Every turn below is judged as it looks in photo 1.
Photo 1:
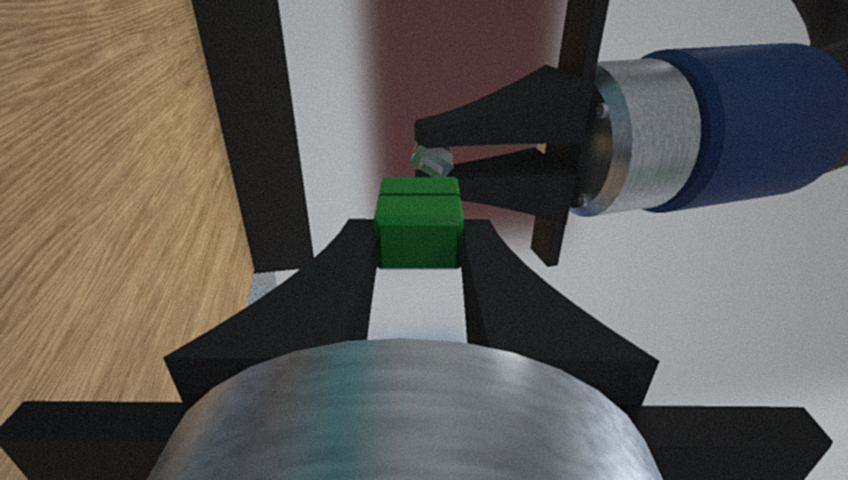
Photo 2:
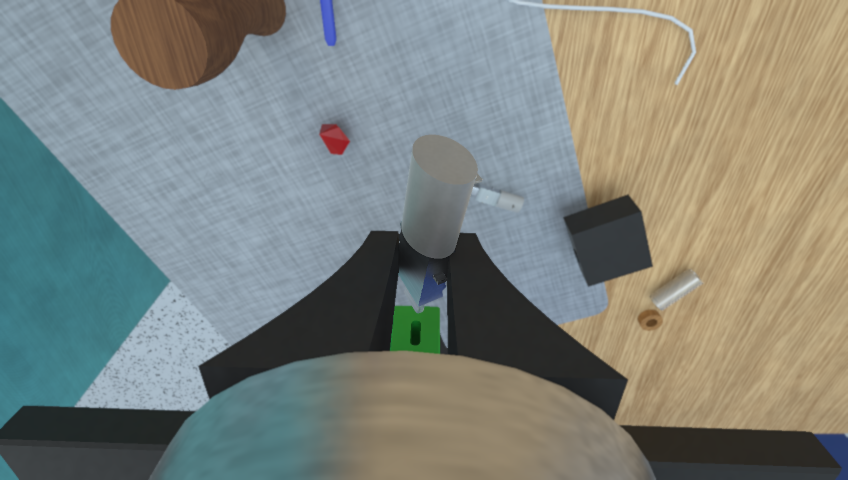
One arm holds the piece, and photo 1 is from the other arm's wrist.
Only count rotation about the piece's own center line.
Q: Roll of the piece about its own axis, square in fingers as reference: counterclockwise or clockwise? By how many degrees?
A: clockwise, 31°
